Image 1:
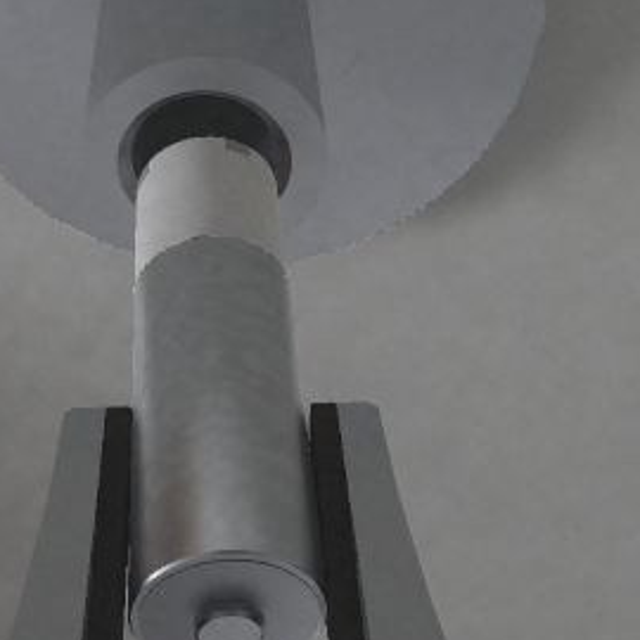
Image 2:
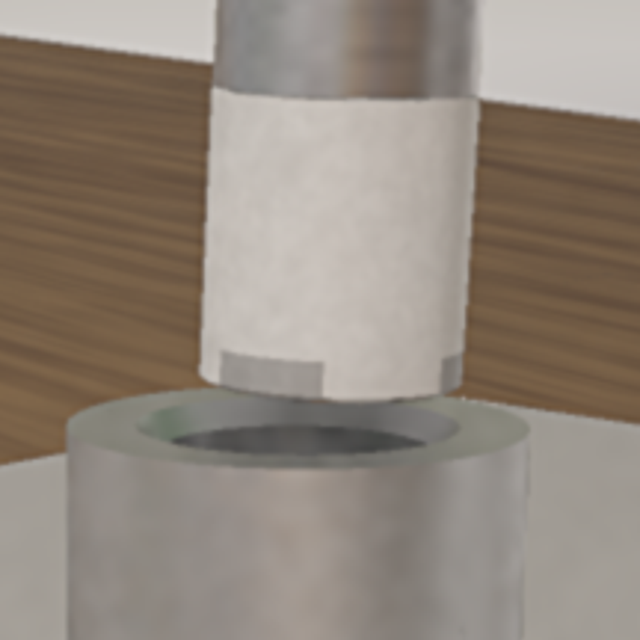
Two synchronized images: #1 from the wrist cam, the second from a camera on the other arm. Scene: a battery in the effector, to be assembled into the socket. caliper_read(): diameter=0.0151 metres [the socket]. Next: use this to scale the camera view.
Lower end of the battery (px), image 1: (206,192)
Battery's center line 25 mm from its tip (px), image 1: (215,367)
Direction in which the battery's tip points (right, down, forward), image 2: [-0.02, 0.96, 0.29]
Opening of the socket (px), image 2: (297,424)
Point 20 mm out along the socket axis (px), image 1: (204,291)
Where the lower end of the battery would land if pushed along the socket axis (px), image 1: (206,179)
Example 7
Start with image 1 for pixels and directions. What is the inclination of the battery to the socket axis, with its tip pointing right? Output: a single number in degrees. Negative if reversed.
-2
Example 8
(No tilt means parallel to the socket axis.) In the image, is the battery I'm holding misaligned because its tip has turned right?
No
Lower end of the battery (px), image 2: (329,384)
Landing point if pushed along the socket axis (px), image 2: (328,426)
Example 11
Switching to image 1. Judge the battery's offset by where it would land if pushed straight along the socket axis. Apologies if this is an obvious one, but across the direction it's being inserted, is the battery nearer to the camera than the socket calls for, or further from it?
further
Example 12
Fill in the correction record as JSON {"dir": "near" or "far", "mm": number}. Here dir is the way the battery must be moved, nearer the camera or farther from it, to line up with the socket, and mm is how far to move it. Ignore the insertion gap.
{"dir": "near", "mm": 1.8}
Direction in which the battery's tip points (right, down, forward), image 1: [-0.04, -0.57, 0.82]
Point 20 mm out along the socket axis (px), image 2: (304,55)
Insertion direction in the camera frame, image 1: [-0.01, -0.55, 0.83]
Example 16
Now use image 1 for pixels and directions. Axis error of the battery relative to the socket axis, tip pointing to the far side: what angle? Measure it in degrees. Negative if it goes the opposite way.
-1
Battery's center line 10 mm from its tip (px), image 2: (339,200)
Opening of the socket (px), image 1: (204,164)
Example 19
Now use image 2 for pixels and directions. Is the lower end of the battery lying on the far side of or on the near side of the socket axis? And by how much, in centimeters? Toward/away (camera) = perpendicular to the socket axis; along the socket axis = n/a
0.04 cm to the near side
